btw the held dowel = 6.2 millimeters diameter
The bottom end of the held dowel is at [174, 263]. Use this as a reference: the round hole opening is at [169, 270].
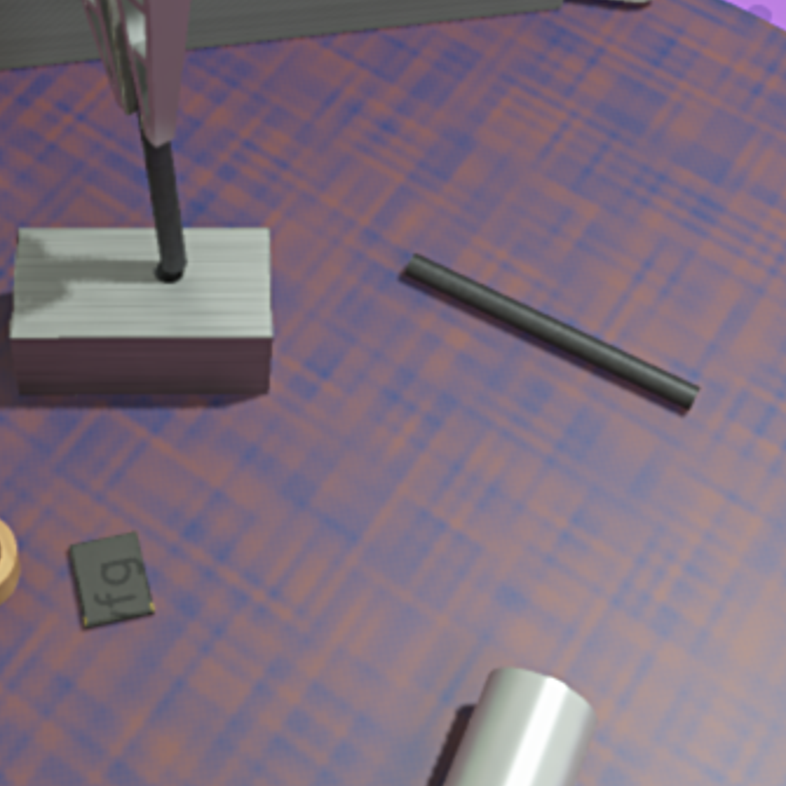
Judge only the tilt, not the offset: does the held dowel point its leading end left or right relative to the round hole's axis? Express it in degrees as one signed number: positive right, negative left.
+5.1
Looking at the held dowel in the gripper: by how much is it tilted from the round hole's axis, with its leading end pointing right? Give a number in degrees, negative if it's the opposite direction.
+5.1
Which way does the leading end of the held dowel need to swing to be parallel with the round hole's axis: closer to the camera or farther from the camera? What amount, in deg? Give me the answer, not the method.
8.5° farther
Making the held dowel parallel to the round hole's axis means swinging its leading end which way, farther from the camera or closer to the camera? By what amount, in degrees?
8.5° farther
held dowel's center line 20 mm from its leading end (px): [165, 203]
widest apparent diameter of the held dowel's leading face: 27 px
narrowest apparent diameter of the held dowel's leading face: 20 px
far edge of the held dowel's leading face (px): [174, 253]
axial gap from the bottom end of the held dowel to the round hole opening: 3 mm
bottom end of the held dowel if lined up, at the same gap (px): [169, 263]
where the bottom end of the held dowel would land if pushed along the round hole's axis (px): [174, 270]
